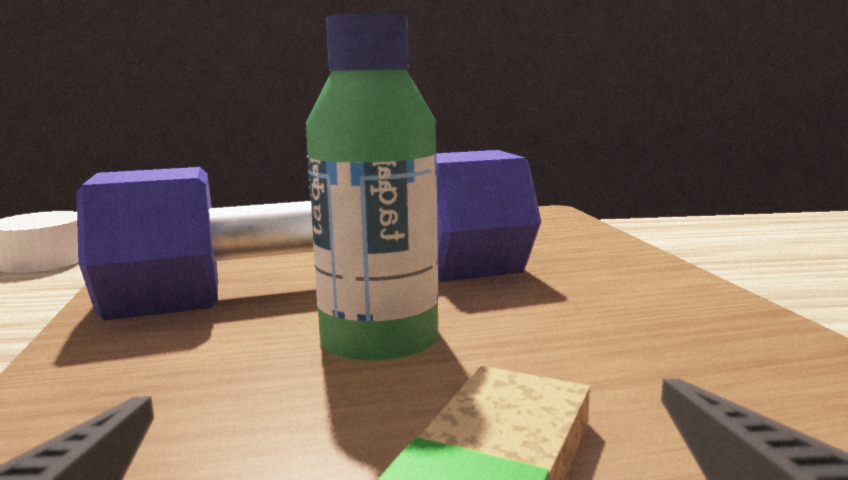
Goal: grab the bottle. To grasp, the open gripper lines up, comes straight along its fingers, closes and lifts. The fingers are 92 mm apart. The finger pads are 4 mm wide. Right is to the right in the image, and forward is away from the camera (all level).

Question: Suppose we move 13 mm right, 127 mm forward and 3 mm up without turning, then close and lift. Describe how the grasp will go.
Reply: A finger hits the bottle on the way in.

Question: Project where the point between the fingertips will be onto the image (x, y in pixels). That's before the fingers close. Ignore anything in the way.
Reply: [453, 221]
